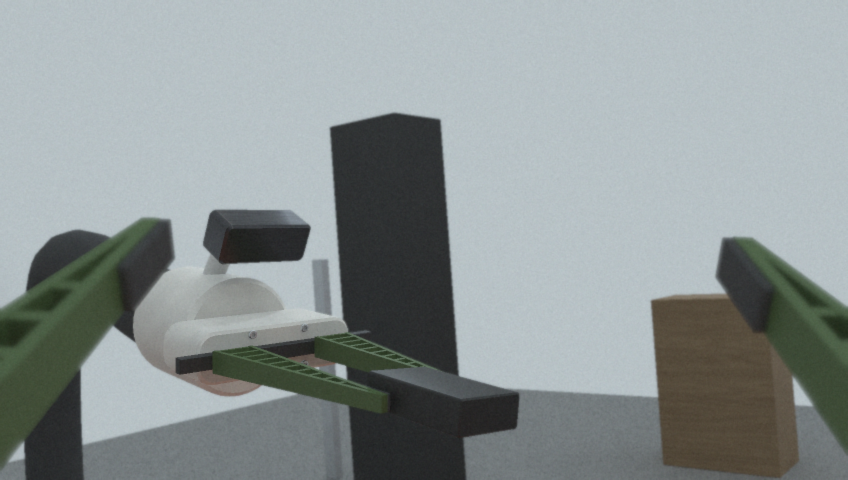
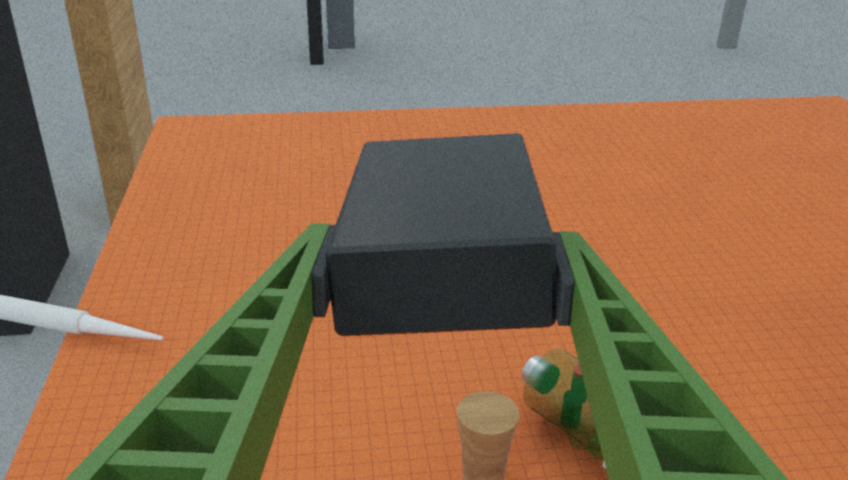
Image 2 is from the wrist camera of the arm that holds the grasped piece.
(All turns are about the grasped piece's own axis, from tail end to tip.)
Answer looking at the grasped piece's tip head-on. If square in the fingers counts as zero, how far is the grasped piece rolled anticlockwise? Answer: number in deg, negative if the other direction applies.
-5

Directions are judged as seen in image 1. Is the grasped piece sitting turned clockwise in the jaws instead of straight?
yes

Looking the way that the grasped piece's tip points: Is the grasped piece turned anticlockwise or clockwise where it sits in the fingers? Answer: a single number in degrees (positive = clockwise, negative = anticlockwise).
-5

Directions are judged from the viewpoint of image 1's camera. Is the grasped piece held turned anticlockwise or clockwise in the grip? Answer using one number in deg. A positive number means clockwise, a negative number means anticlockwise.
5
